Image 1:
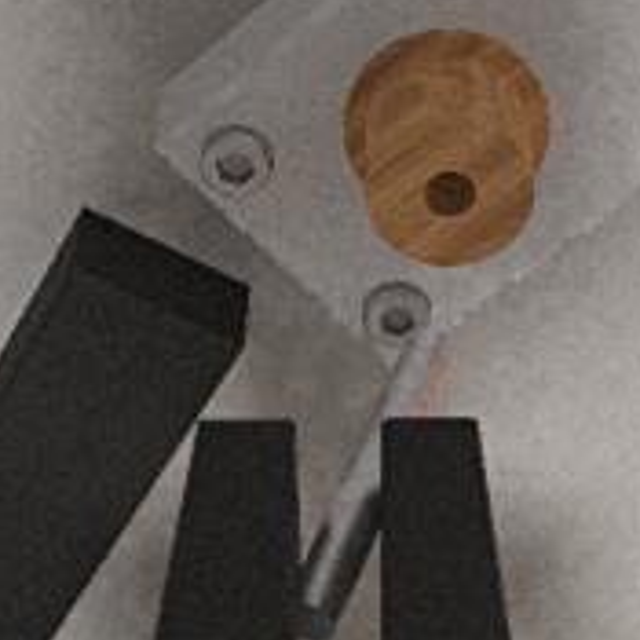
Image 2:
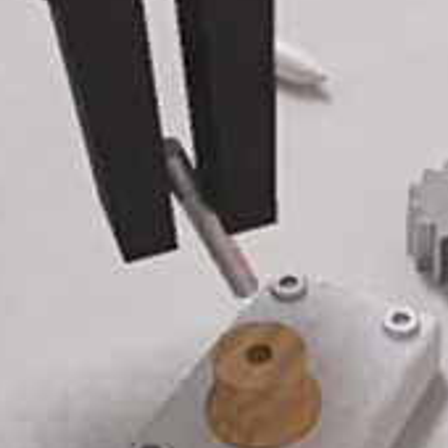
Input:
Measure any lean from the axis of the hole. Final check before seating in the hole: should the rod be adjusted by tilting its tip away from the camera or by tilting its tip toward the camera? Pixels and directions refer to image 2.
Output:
It should be adjusted by tilting its tip 9° toward the camera.
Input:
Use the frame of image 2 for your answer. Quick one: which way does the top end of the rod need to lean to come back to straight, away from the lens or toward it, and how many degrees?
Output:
Away from the lens, 9°
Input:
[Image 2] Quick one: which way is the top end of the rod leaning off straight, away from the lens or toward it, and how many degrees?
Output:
Toward the lens, 9°
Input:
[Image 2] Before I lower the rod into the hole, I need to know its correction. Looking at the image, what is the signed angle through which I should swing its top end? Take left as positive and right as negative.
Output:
-15°
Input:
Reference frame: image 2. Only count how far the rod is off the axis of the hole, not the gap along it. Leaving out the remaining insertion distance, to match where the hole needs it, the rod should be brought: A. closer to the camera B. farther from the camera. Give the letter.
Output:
B
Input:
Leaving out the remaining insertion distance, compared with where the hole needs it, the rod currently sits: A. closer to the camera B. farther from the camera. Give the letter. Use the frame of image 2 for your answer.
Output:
A
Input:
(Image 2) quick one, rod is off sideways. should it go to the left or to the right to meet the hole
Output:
to the right
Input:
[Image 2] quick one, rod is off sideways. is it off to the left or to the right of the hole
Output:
to the left
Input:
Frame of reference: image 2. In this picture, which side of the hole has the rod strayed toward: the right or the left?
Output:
It has strayed toward the left.
